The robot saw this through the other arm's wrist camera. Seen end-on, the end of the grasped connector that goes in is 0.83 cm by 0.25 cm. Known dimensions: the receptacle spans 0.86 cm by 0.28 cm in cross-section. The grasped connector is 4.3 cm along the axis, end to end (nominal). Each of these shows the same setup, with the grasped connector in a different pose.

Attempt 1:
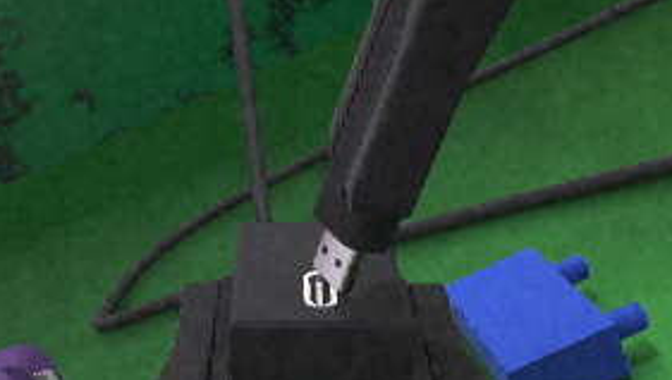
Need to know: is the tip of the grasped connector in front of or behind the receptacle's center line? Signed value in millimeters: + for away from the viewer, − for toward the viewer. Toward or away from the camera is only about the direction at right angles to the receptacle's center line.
-1.7

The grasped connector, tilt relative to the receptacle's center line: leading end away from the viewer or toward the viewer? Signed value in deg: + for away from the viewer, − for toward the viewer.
-4

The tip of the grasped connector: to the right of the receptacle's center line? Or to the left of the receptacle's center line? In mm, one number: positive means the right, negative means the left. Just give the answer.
1.4
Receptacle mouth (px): [319, 289]

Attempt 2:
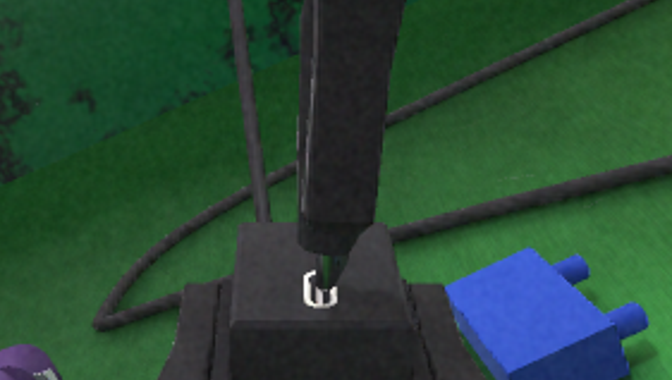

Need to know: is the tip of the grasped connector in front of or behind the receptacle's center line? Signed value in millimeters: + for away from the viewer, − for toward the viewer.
-0.3

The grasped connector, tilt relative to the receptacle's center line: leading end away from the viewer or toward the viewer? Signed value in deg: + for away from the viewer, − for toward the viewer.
10

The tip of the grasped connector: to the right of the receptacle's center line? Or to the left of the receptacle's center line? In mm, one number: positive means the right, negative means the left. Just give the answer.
1.6
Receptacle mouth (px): [319, 289]

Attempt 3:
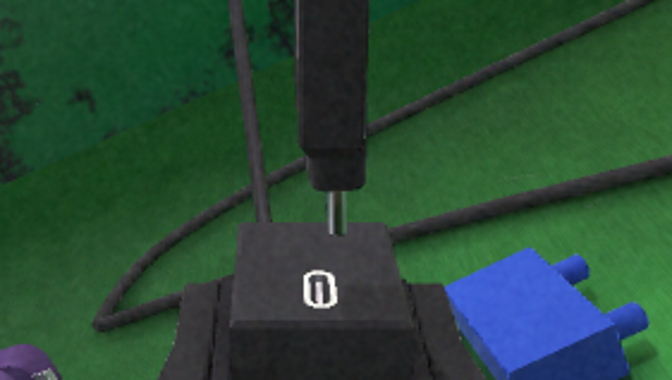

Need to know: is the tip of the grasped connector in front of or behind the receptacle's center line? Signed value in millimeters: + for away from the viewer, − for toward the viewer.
2.8

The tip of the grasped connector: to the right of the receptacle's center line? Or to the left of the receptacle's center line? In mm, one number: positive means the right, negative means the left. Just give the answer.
1.8
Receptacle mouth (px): [319, 289]

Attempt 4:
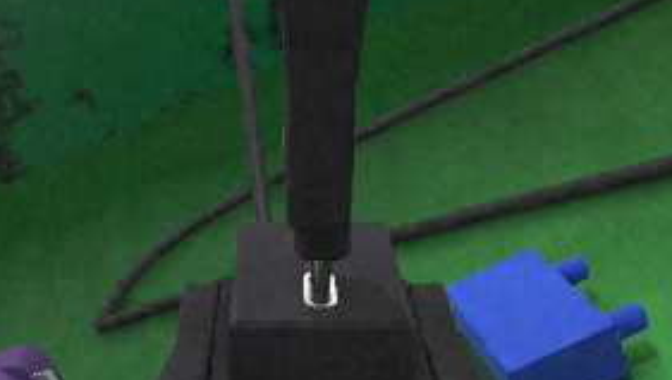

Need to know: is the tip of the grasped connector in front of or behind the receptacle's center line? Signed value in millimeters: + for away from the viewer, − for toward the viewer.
0.0

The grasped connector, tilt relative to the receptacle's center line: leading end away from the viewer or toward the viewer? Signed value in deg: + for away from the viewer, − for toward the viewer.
0

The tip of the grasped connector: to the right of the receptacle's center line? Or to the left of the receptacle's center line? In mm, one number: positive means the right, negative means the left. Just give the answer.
0.0
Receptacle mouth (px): [319, 289]

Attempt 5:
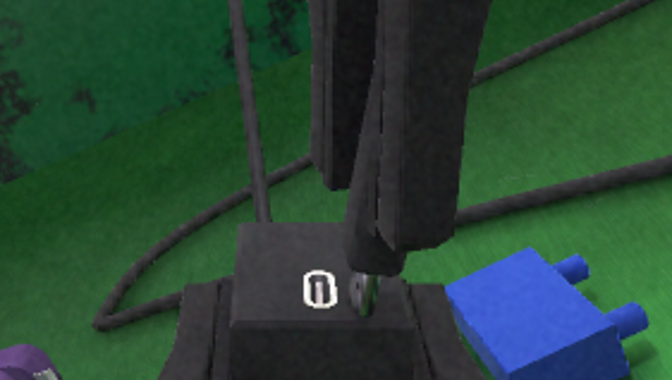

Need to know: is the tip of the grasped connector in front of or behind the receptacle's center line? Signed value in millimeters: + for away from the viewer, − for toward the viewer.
-3.7

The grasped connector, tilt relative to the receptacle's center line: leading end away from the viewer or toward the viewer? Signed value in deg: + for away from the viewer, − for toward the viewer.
-1

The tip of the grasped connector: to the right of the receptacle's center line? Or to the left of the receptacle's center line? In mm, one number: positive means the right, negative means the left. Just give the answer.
5.5
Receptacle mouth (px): [319, 289]

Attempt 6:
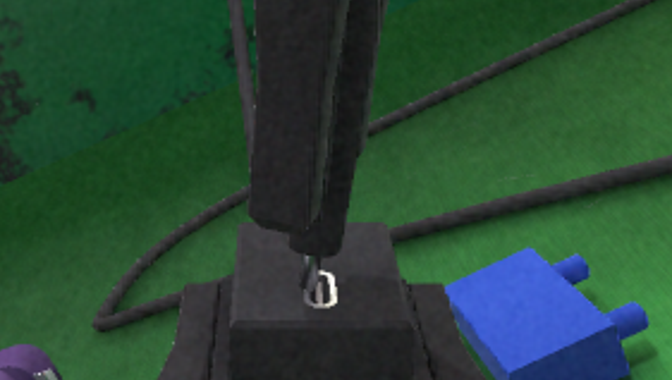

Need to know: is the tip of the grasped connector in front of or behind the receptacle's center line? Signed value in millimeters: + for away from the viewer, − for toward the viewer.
2.7

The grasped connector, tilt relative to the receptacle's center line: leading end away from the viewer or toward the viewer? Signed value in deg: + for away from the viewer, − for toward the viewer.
8

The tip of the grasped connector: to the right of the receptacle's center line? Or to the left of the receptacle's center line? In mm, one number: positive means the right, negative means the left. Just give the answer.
-1.5
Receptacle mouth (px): [319, 289]

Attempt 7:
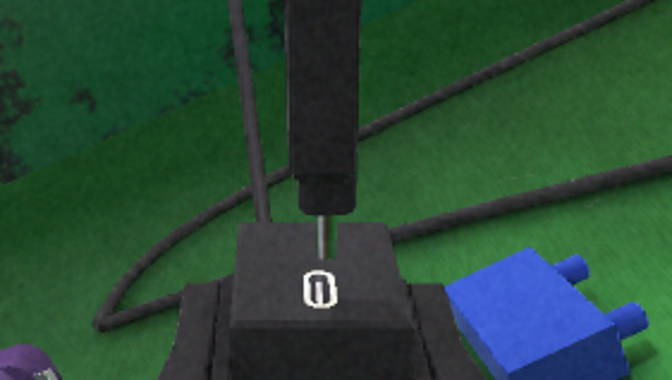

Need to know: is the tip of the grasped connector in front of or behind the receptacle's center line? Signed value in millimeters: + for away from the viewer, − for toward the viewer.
-1.7

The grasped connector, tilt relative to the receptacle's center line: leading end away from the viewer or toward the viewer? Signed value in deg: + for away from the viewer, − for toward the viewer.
0

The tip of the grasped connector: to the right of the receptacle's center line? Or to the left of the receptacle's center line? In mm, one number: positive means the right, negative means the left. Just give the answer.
0.6
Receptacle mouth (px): [319, 289]

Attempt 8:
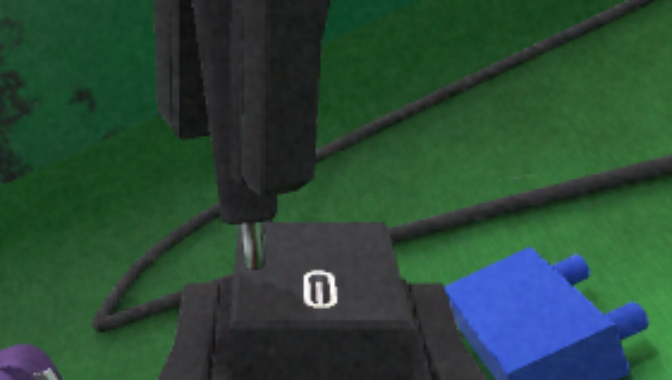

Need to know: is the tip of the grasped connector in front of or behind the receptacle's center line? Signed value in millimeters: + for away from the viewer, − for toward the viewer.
0.6

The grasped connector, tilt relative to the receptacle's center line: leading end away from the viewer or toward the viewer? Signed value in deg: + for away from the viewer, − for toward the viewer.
-6

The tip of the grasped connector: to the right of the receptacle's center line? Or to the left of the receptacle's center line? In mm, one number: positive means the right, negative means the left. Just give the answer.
-8.6
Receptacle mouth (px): [319, 289]
